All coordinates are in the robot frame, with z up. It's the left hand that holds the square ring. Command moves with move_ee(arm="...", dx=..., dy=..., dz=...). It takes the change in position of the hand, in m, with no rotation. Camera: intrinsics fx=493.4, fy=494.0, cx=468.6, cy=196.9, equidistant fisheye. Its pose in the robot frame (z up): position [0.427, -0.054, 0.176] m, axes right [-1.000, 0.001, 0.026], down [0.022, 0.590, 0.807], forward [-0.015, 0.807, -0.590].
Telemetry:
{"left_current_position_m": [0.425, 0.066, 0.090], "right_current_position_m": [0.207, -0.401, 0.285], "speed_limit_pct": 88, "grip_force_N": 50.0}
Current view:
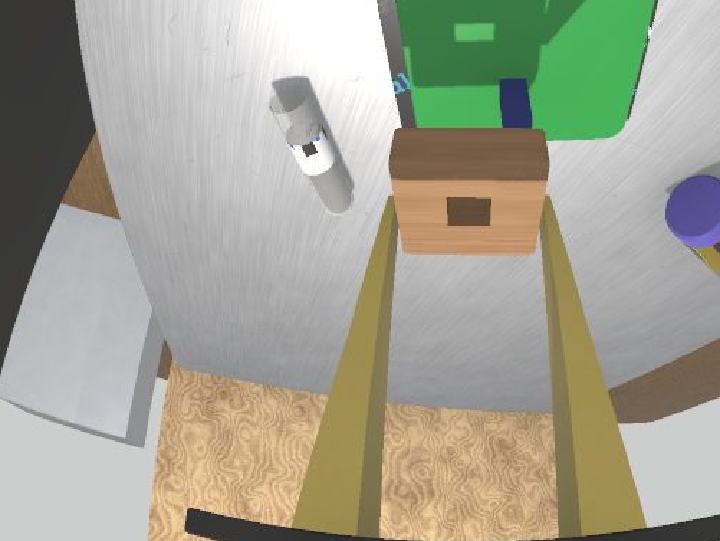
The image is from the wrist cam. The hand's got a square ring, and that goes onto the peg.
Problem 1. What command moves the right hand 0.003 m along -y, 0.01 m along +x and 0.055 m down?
move_ee(arm="right", dx=0.010, dy=-0.003, dz=-0.055)
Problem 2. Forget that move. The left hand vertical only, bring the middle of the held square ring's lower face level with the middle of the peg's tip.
move_ee(arm="left", dx=0.000, dy=0.000, dz=-0.028)
